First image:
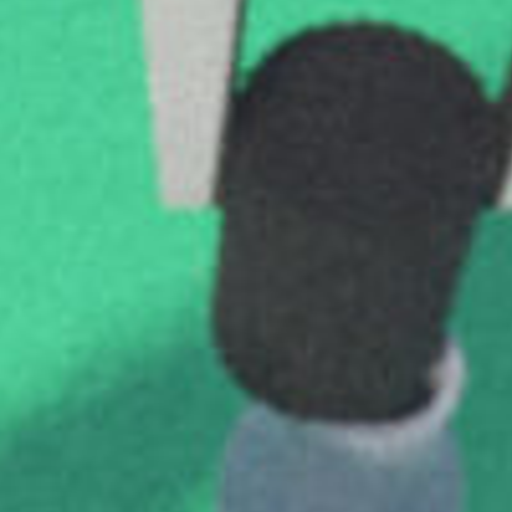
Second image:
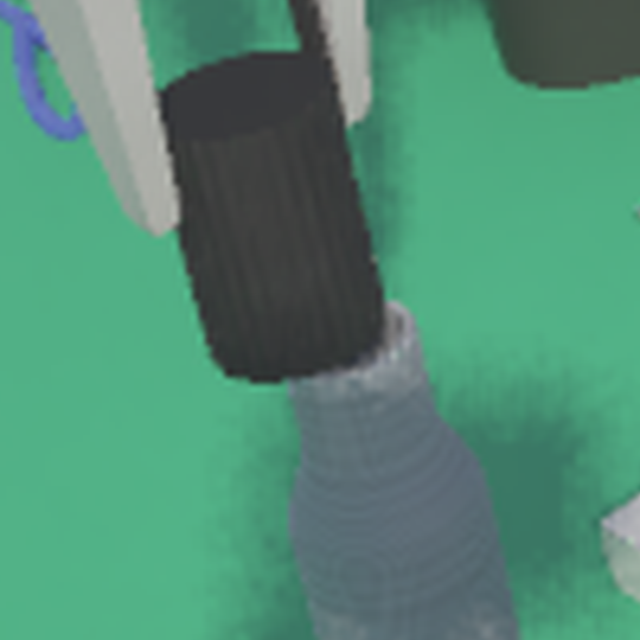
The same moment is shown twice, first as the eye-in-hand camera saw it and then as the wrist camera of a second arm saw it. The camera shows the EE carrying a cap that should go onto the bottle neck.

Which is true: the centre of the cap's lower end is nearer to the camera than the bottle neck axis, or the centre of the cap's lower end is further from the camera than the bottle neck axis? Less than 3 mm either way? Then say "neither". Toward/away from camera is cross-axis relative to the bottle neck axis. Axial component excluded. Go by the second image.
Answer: neither

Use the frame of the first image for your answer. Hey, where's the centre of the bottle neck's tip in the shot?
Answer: (374, 360)

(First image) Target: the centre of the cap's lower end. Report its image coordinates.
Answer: (324, 323)

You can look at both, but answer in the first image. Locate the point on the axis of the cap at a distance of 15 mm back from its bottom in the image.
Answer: (343, 230)

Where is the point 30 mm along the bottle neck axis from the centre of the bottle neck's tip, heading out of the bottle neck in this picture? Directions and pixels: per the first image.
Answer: (426, 167)

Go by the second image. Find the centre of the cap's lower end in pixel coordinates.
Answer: (298, 330)

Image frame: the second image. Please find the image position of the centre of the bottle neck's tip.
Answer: (347, 335)

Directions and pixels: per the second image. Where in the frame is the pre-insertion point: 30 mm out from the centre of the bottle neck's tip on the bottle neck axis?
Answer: (290, 100)

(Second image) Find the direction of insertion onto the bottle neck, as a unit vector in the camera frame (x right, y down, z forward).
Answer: [0.15, 0.91, 0.38]

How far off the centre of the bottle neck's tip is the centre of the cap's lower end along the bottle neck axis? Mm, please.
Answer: 2.6 mm

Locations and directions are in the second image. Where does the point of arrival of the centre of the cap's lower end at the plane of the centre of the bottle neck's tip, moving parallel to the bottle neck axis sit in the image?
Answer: (303, 349)

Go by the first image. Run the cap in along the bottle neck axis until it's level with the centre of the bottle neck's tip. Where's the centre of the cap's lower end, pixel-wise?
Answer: (321, 338)

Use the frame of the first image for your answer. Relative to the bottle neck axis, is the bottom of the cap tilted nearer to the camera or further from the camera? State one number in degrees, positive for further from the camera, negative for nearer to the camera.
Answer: 0
